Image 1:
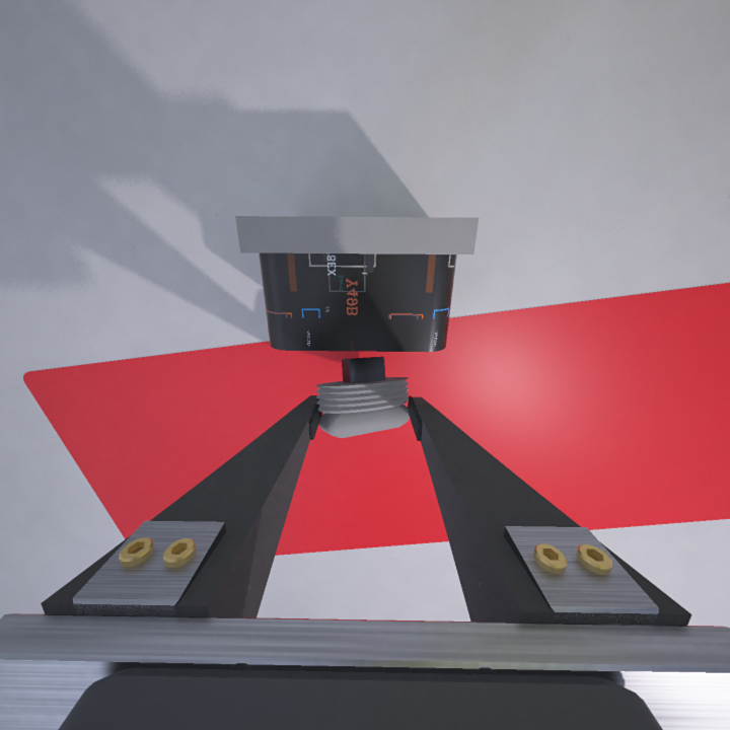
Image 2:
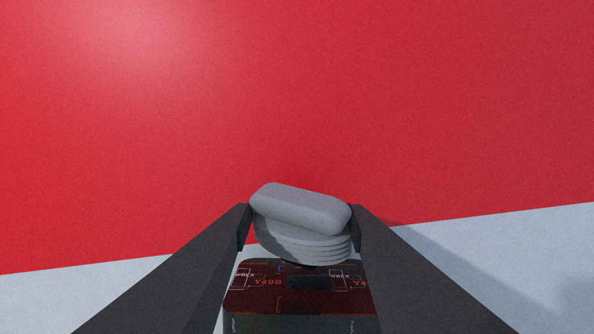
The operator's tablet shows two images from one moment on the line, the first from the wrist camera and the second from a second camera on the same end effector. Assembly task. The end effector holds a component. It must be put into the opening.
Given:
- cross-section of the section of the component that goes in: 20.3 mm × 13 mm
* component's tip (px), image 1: [362, 357]
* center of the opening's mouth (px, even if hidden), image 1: [354, 330]
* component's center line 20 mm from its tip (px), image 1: [365, 395]
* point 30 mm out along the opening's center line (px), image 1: [354, 383]
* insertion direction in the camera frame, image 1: [0.01, -0.92, -0.39]
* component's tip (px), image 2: [302, 257]
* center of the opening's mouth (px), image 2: [310, 281]
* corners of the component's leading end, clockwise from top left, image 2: [291, 244], [324, 255], [313, 271], [279, 259]
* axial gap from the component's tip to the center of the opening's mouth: 14.1 mm
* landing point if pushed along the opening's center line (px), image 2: [301, 283]
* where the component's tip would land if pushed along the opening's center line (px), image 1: [363, 331]
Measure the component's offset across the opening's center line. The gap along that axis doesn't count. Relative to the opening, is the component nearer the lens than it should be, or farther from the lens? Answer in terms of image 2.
Nearer
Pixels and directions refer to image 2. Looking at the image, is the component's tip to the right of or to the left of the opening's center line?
left
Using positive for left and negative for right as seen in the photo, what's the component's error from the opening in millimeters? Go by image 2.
+4.4 mm
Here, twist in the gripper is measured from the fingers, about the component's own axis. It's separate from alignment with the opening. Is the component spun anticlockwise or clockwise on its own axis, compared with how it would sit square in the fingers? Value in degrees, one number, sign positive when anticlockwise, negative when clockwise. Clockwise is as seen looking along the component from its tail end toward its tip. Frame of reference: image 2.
-28
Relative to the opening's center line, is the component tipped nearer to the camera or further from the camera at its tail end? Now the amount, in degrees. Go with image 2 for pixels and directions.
22° nearer
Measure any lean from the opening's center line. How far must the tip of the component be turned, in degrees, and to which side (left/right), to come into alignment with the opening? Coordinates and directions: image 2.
3 degrees, left
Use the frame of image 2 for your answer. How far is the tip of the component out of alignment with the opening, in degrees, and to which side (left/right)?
3 degrees, right
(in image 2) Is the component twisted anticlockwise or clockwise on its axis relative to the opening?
clockwise
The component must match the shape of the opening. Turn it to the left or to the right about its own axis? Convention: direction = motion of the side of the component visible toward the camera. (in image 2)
right
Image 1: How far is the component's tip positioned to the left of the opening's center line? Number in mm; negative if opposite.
-4.4
